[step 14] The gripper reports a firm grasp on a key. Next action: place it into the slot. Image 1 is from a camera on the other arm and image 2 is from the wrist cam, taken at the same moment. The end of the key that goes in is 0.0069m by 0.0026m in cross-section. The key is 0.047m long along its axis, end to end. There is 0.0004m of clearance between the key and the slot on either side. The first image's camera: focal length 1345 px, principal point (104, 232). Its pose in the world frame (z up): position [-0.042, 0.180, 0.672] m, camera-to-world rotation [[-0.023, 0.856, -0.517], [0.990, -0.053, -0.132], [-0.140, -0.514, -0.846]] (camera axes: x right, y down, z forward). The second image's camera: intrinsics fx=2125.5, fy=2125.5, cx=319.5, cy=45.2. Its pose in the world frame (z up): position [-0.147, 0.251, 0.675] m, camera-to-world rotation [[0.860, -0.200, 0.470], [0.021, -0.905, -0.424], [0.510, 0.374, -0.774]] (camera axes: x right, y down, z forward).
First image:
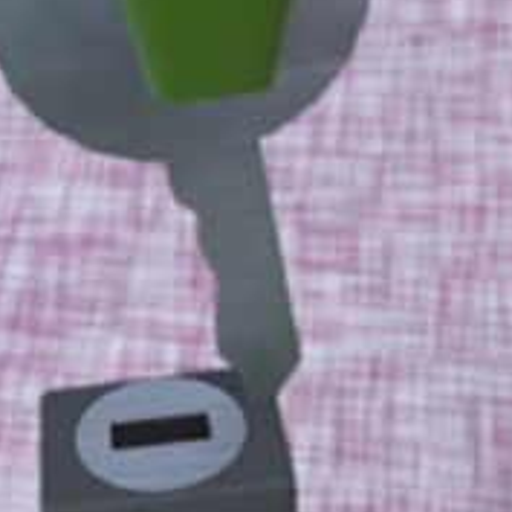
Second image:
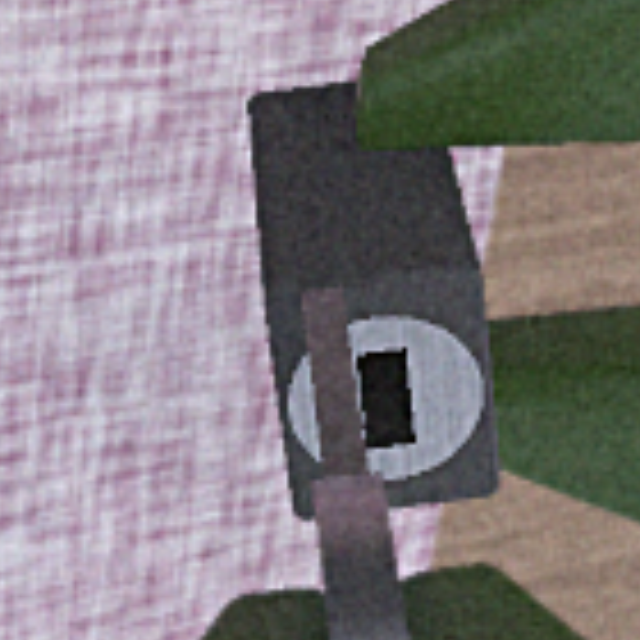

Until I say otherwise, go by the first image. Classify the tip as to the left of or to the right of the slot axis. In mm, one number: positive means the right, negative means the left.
+8.1
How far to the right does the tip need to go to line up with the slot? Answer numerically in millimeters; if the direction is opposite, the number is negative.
-8.1
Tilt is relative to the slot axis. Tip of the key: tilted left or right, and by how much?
Right by 7°
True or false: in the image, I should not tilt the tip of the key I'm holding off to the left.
False
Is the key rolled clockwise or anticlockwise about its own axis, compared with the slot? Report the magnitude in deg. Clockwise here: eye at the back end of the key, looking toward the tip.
0°
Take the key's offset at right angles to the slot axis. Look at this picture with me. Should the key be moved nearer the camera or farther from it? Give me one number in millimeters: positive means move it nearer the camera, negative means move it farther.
+3.8 mm
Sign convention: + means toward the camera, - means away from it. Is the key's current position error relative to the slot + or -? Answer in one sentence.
The error is -.
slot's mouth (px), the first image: (160, 431)
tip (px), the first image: (262, 388)
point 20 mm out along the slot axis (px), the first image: (132, 204)
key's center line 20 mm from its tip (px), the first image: (214, 169)
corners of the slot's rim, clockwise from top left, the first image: (109, 423), (208, 411), (212, 439), (111, 452)
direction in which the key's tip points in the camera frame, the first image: [0.23, 0.82, 0.52]
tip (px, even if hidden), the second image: (322, 302)
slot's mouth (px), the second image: (386, 399)
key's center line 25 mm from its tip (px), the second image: (361, 591)
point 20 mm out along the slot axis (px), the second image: (419, 599)
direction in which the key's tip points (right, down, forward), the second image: [-0.08, -0.53, 0.85]
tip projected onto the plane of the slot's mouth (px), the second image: (322, 300)
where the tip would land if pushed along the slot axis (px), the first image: (262, 391)
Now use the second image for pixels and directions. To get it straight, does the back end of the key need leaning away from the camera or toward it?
Toward the camera
